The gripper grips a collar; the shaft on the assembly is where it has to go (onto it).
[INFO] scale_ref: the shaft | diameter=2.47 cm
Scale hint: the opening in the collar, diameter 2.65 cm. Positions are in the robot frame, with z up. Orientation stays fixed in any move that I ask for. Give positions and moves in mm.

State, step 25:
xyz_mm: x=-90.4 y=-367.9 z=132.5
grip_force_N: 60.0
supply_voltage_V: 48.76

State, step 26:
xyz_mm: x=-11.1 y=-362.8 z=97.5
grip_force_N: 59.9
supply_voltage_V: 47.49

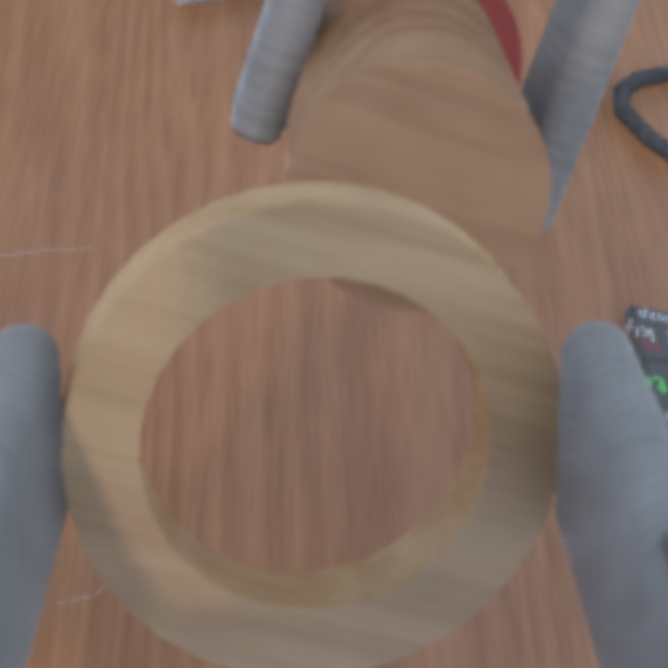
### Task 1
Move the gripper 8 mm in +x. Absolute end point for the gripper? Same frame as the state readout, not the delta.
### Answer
x=-3.1 y=-362.8 z=97.5
